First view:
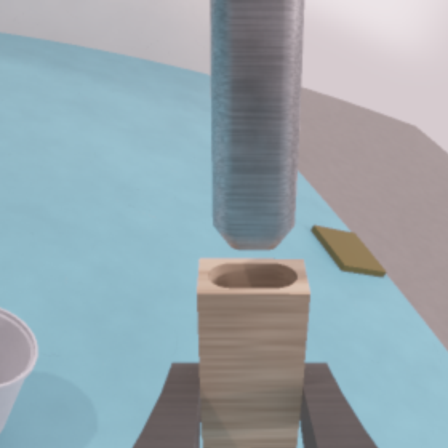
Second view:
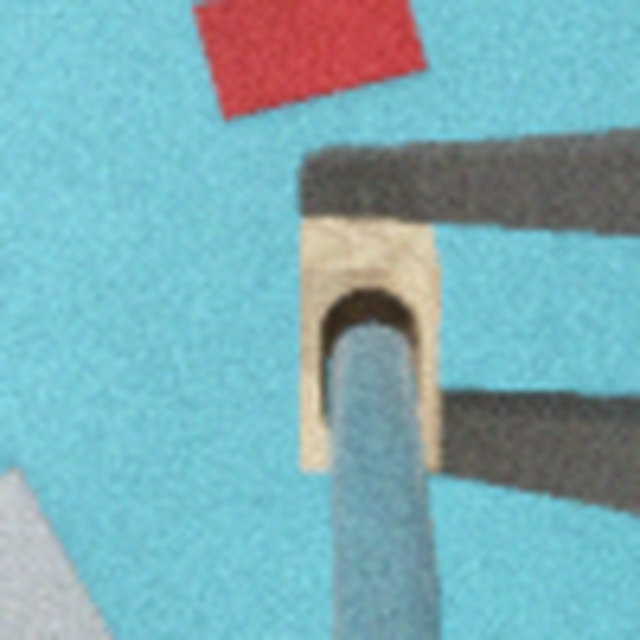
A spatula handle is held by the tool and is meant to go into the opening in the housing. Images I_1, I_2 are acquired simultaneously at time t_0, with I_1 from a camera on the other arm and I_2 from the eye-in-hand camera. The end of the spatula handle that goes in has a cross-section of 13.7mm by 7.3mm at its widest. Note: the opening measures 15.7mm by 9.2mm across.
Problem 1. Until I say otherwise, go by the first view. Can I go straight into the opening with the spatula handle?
Yes. It's lined up and straight, so push it straight in.
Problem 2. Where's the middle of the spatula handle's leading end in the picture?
(253, 244)
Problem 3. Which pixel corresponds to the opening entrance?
(252, 275)
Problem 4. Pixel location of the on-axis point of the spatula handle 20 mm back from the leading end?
(255, 131)
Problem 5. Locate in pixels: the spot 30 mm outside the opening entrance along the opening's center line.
(255, 107)
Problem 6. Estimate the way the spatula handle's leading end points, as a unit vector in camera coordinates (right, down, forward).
[0.00, 0.78, 0.63]
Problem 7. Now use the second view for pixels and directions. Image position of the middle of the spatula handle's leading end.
(371, 387)
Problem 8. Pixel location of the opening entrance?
(370, 370)
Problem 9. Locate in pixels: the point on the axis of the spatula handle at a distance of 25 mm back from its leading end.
(376, 471)
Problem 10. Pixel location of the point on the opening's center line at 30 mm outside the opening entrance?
(376, 467)
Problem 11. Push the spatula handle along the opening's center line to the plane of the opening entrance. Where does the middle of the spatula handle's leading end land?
(370, 370)
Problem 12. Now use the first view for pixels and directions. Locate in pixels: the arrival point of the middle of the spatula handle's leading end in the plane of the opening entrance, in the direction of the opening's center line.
(252, 275)
